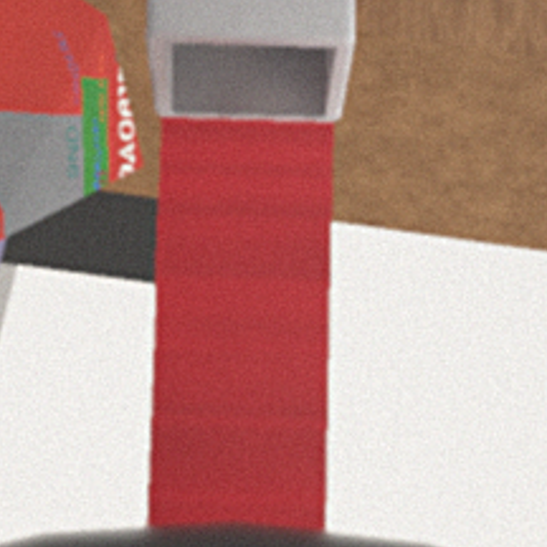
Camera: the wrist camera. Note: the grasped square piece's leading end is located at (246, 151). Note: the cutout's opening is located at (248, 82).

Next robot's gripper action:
It's lined up and straight, so guide it straight in.
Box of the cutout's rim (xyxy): [162, 42, 336, 117]
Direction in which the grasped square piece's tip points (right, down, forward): [0.03, -0.99, 0.15]
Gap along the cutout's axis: 8.3 mm
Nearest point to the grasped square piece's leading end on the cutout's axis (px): (246, 151)
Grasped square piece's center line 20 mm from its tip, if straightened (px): (242, 324)
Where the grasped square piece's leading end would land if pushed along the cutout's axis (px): (248, 82)
